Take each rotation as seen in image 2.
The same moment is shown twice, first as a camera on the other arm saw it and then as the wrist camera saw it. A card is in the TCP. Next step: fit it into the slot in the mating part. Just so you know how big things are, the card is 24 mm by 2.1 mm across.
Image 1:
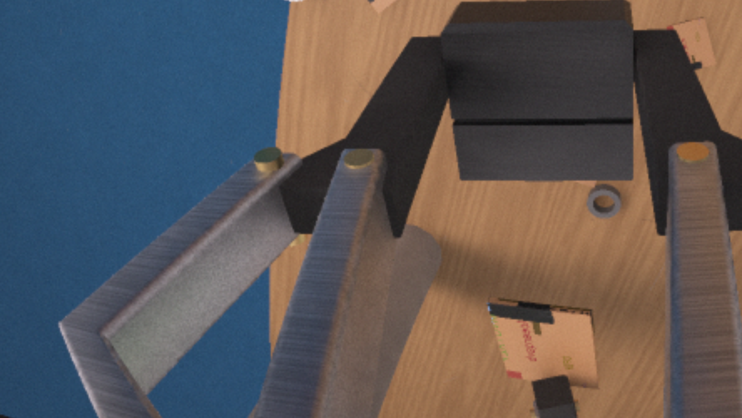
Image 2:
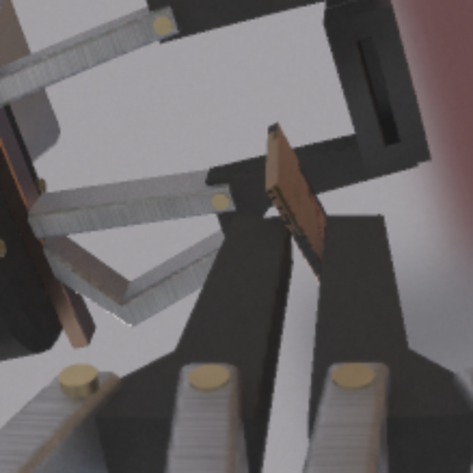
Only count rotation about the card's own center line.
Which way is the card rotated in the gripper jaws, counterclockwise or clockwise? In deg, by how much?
24 degrees counterclockwise
